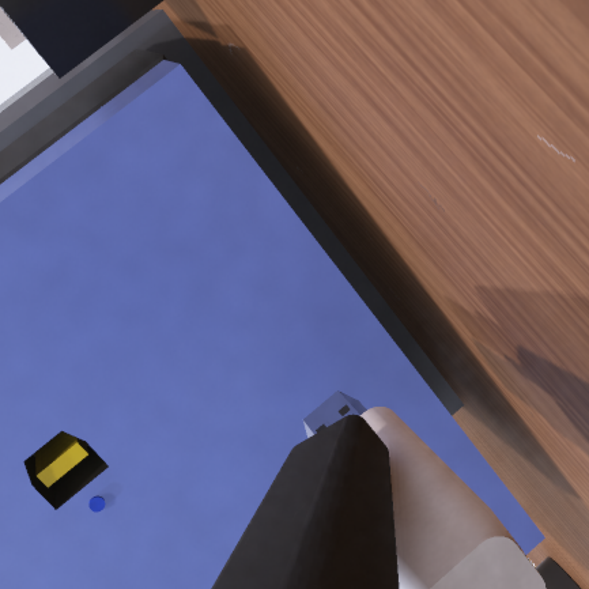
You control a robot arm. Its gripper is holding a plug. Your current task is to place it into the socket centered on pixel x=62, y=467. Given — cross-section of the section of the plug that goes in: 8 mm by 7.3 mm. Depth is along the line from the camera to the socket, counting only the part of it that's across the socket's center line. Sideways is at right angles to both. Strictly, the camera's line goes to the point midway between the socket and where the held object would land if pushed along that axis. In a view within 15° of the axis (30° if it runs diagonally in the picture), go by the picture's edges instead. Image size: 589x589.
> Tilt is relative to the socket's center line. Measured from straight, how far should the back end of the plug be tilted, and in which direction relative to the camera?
2°, toward the camera
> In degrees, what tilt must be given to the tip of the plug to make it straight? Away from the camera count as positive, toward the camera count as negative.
+2°
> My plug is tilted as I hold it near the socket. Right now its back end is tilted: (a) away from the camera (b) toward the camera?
a
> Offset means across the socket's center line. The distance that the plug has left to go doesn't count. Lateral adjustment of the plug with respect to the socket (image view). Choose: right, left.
Left
